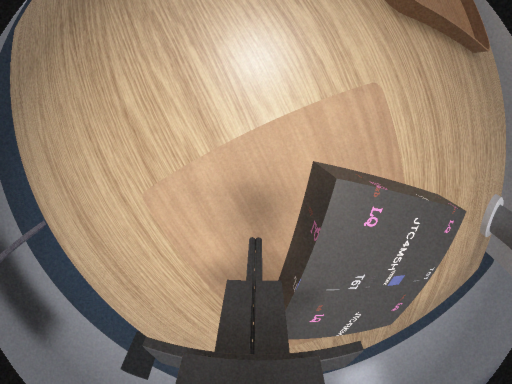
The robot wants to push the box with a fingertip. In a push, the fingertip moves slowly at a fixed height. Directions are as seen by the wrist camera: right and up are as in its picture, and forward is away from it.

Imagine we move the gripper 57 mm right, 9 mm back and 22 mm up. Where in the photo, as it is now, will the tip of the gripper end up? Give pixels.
(326, 217)

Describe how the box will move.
It slides, and turns clockwise by about 15° (seen from above).
